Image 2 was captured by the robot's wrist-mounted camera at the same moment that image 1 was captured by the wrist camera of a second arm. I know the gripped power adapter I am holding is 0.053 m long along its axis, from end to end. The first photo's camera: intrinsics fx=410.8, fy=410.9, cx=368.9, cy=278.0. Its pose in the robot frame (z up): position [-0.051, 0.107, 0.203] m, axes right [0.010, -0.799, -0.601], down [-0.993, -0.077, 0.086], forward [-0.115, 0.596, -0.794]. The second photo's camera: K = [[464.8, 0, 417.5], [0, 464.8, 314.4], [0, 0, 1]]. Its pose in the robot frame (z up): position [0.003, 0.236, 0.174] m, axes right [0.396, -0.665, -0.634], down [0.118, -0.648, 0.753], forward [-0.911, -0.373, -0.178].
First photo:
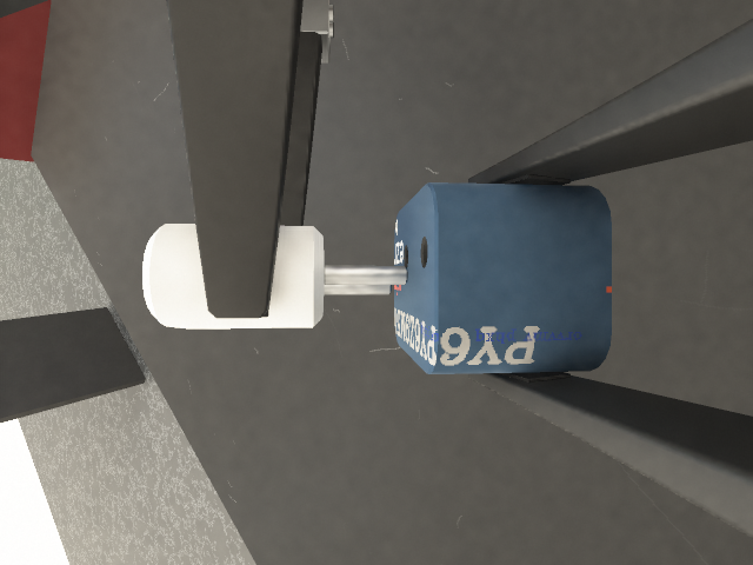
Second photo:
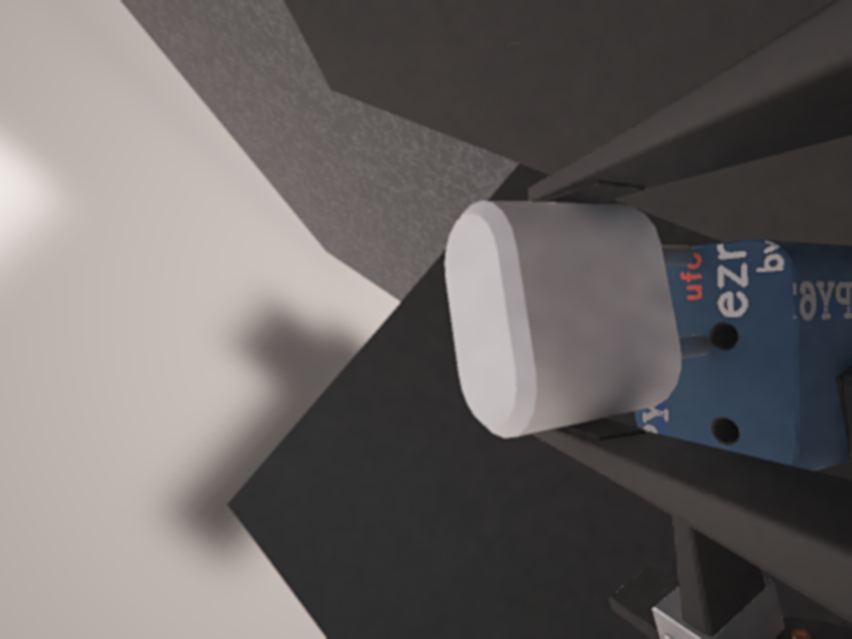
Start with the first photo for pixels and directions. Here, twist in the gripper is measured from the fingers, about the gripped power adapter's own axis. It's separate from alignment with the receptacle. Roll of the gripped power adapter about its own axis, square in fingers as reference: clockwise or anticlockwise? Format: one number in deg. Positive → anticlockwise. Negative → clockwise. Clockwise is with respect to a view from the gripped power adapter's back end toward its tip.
+9
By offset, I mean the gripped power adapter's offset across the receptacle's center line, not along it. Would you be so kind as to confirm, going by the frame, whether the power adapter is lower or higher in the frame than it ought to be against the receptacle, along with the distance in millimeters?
Lower, 6.0 mm
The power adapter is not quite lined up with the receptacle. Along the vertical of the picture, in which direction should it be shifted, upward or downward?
Upward
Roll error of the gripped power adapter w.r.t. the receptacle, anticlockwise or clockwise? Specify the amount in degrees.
Anticlockwise, 9 degrees
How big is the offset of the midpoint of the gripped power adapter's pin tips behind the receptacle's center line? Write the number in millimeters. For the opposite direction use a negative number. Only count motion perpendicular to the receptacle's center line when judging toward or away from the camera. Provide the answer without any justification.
+16.9
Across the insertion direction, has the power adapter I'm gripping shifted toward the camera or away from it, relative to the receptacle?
It has shifted away from the camera.
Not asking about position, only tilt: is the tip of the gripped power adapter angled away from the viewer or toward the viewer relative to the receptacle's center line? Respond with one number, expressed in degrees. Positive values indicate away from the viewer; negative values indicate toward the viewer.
+3
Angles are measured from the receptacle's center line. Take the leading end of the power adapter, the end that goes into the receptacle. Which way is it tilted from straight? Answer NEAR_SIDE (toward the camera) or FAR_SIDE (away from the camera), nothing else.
FAR_SIDE
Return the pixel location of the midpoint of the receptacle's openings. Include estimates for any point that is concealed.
(414, 255)
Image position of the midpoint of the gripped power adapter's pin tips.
(397, 281)
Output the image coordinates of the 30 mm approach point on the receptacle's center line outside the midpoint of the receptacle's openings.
(267, 254)
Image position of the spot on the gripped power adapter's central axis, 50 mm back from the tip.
(186, 281)
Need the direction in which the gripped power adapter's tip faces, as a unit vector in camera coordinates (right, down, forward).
[0.99, 0.00, 0.14]
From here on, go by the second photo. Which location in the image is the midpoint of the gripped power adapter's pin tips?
(694, 299)
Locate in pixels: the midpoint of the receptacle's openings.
(724, 383)
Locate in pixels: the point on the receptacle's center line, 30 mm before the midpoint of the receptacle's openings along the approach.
(612, 397)
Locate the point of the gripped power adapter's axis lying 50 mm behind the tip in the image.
(492, 317)
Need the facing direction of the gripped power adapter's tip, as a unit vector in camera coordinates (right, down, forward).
[0.91, -0.07, 0.40]
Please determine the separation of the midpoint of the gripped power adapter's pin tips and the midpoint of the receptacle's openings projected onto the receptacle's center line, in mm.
0.7 mm
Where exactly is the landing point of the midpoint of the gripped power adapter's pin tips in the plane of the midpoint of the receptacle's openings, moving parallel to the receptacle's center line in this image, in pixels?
(697, 299)
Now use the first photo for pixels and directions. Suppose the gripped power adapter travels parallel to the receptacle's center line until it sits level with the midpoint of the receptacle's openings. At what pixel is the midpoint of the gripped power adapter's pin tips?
(400, 281)
